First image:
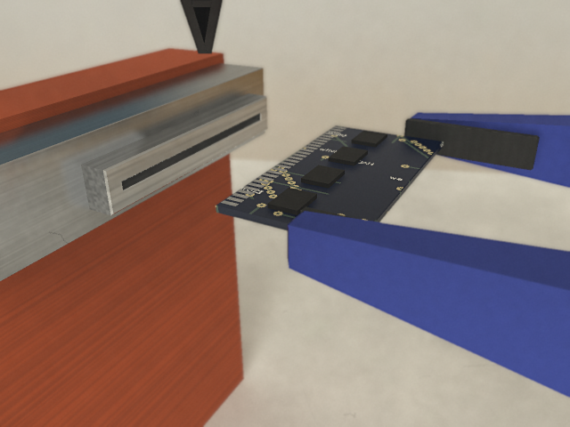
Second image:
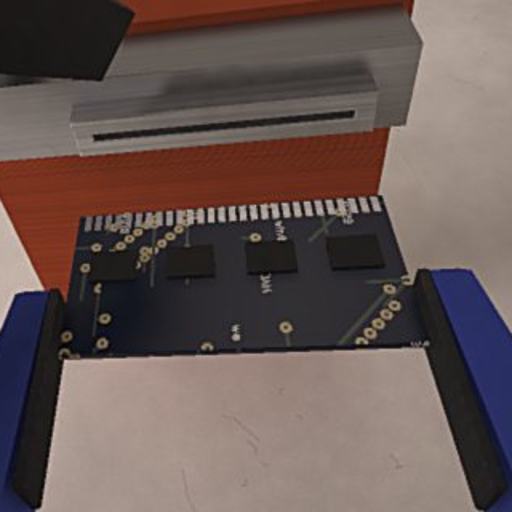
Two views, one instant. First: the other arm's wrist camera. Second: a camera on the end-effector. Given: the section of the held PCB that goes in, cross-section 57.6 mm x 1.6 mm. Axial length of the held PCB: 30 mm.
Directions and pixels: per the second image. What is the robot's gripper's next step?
It's lined up and straight, so slide it straight in.
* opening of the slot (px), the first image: (203, 145)
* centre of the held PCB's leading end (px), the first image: (285, 161)
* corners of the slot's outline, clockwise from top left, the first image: (123, 181), (259, 113), (260, 120), (125, 189)
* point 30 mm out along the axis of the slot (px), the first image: (304, 165)
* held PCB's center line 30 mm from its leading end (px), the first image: (406, 184)
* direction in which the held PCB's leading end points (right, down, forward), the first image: [-0.87, -0.21, 0.45]
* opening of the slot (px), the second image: (219, 127)
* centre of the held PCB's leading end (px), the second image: (225, 208)
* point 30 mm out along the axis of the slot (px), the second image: (227, 229)
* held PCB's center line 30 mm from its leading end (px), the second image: (235, 349)
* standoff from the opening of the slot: 25 mm
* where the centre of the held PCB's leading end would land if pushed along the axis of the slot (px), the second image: (219, 126)
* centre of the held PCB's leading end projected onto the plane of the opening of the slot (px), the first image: (203, 145)
